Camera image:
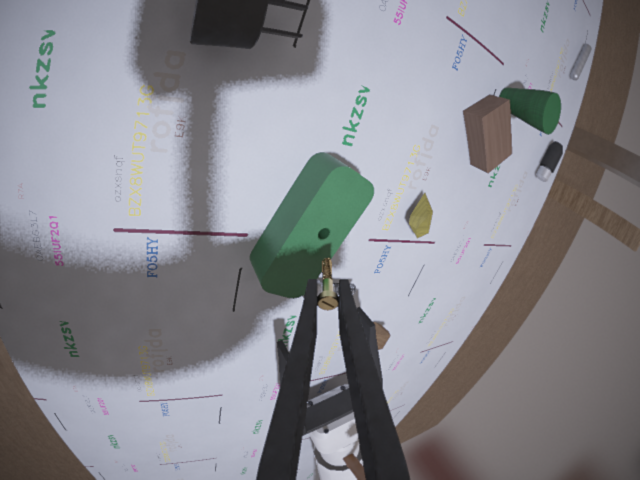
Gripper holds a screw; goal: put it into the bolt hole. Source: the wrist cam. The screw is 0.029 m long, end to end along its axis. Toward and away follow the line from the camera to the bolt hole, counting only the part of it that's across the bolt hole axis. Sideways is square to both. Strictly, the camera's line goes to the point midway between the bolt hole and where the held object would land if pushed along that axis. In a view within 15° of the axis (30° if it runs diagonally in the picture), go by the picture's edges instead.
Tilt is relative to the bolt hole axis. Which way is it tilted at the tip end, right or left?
right
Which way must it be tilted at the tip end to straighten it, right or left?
left
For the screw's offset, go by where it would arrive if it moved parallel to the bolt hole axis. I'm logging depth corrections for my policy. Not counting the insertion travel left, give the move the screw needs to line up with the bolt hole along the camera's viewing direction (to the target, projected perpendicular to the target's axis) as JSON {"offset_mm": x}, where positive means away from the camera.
{"offset_mm": -11.3}
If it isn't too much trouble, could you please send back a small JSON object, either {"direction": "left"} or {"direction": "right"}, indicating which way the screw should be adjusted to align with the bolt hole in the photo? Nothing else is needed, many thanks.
{"direction": "right"}
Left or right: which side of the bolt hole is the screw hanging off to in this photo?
left
